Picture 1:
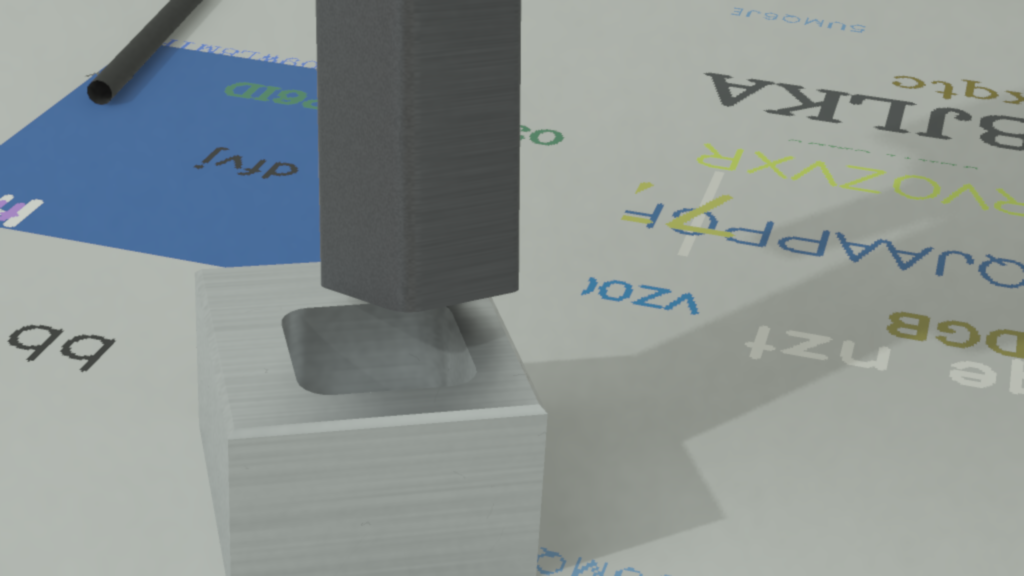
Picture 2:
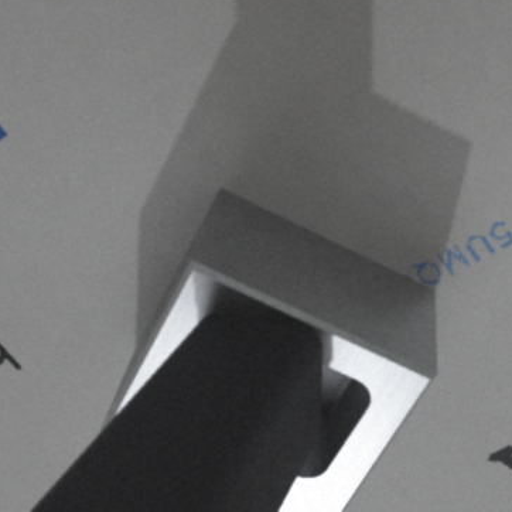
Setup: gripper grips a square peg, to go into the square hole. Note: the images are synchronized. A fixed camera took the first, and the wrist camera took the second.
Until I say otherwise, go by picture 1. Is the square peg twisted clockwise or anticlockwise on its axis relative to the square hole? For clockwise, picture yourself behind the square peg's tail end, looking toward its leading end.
anticlockwise
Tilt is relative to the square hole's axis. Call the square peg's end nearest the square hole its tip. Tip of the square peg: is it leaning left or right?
Right.
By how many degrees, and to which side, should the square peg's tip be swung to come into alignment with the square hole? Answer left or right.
2 degrees, left
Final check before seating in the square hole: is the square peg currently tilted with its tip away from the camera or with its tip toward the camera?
It is tilted with its tip 14° toward the camera.
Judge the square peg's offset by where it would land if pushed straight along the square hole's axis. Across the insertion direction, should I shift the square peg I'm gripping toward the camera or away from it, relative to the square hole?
I should shift it toward the camera.
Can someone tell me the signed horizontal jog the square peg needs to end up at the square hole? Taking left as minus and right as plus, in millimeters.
-4.6 mm
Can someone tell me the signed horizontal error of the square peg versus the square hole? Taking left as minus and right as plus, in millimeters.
+4.6 mm
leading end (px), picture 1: (419, 286)
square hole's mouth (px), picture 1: (377, 345)
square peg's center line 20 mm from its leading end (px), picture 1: (418, 113)
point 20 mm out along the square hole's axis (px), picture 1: (380, 183)
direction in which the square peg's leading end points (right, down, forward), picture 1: [-0.01, 0.97, 0.25]
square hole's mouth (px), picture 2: (286, 411)
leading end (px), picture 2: (259, 379)
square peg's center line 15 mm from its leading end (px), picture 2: (216, 441)
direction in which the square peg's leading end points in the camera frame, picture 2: [0.24, -0.25, 0.94]
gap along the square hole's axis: 3.6 mm
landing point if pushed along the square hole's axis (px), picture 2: (263, 362)
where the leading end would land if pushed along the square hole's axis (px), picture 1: (418, 314)
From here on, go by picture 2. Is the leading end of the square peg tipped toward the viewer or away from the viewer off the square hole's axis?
away
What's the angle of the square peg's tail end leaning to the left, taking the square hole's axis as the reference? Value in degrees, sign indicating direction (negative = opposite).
13
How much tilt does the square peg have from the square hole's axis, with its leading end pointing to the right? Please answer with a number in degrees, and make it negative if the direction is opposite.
13
